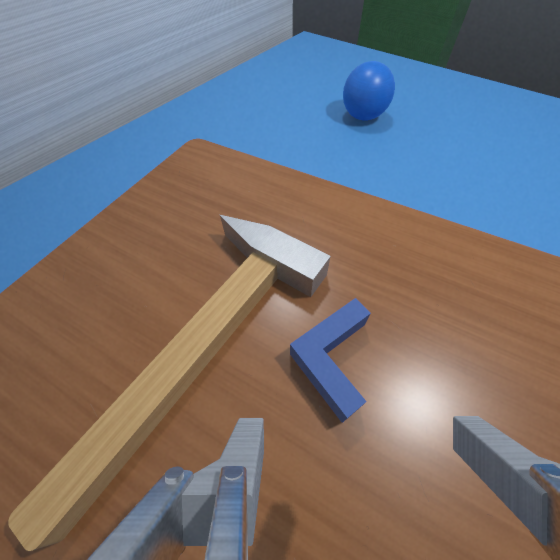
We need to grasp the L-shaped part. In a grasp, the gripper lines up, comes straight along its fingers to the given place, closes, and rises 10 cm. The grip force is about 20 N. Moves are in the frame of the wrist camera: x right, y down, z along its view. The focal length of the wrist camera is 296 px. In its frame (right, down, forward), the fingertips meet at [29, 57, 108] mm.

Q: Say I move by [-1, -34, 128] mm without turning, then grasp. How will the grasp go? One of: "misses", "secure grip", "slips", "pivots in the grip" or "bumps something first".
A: misses

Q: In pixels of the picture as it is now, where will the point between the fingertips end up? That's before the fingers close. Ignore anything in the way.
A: [314, 308]

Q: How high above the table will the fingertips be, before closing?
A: 36 mm
